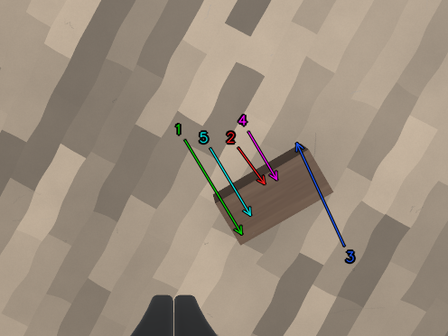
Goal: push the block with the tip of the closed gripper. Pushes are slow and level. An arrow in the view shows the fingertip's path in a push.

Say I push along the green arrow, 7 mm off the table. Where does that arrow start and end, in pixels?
From [185, 140] to [241, 233]

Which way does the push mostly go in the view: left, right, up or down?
down

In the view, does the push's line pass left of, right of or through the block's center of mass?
Left of it

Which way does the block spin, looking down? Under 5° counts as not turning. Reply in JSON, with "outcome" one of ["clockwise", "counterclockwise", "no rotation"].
{"outcome": "counterclockwise"}
